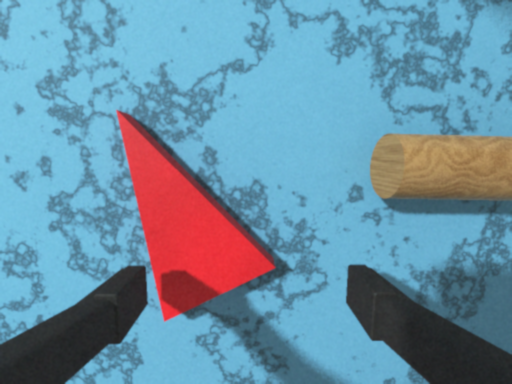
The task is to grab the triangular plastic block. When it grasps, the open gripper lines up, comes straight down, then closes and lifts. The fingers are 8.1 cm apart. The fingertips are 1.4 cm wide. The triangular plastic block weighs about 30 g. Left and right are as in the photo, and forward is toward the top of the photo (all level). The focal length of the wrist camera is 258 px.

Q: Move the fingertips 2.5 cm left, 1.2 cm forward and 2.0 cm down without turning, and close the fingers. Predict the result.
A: It's held firmly, and lifts cleanly.

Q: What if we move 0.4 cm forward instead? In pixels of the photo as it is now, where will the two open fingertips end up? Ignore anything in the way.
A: (146, 276) and (346, 275)
